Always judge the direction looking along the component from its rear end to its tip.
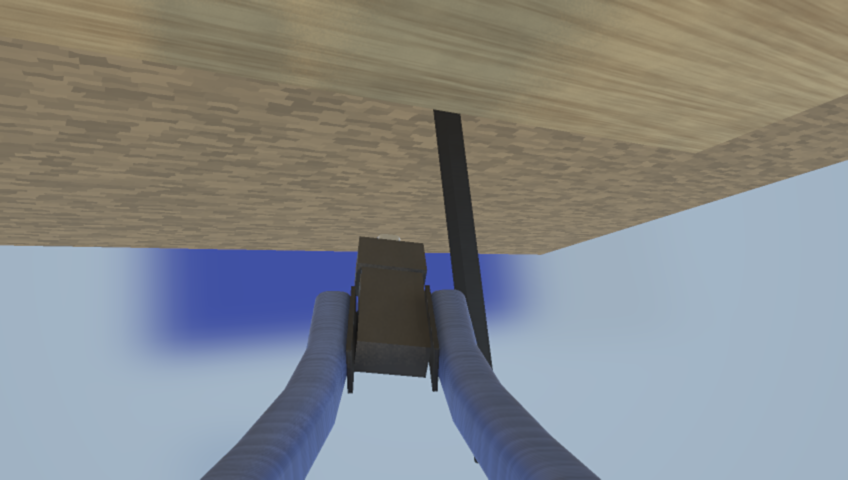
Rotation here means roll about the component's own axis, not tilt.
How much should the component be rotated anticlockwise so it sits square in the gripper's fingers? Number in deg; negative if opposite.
7.5
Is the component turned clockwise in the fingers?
Yes
